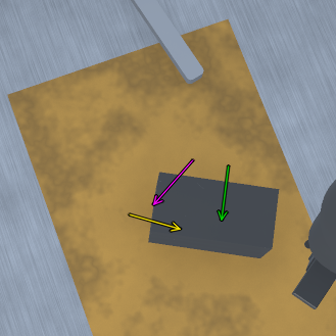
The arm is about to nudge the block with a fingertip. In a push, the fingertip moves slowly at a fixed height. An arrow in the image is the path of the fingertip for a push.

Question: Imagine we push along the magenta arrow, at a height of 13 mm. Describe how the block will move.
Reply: It slides, and turns counterclockwise by about 30° (seen from above).
